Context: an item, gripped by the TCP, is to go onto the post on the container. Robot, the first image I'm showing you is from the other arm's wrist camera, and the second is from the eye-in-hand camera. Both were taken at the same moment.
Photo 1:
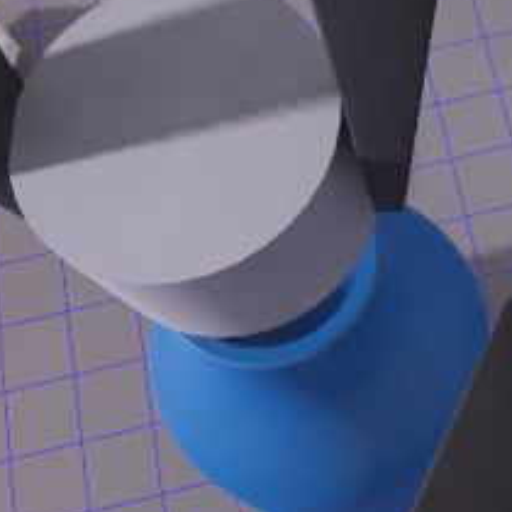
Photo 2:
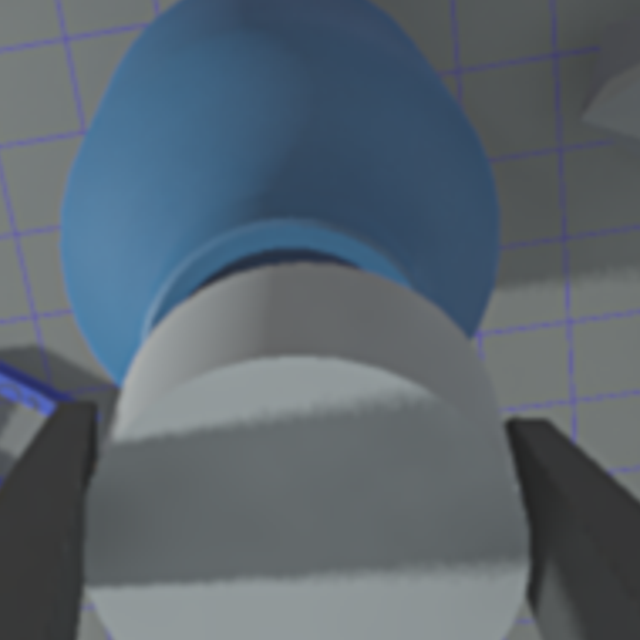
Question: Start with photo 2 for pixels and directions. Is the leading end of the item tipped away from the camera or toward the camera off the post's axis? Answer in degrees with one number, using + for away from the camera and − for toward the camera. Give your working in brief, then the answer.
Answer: If it were straight, the item would be seen about 27° from end-on
It's seen about 28° from end-on
Its tail end leans 28 - 27 = 1° away from the camera, so its leading end points toward the camera
Final answer: -1
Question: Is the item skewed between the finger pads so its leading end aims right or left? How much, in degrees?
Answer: Right, 6°
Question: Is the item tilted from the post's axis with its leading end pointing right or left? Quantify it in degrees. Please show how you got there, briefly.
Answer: Leading end at x=306, y=441
20 mm back along its center line: x=301, y=536
If it were straight, that would be at x=315, y=532
The difference has a component of 14.8 px left
At about 10.09 px/mm, that's 14.8 / 10.09 = 1.5 mm
Its tail end leans asin(1.5 / 20) = 4° that way, so its leading end points right
Final answer: Right, 4°
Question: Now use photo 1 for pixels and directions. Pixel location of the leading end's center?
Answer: x=237, y=198
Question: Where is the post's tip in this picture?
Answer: x=266, y=258
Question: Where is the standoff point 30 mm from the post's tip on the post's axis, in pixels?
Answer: x=215, y=179
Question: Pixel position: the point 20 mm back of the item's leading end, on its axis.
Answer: x=185, y=137
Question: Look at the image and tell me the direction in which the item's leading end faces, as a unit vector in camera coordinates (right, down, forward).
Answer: [0.09, 0.31, 0.95]
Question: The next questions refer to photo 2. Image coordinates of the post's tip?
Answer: x=288, y=364
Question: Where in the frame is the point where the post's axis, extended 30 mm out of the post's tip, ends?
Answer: x=298, y=473
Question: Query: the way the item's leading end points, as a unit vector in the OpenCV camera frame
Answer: [0.11, -0.44, 0.89]
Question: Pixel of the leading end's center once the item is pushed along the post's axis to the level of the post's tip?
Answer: x=297, y=362
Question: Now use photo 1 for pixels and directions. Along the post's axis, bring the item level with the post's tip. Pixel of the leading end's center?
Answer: x=273, y=256
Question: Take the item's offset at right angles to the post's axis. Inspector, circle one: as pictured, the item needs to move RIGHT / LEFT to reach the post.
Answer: Left
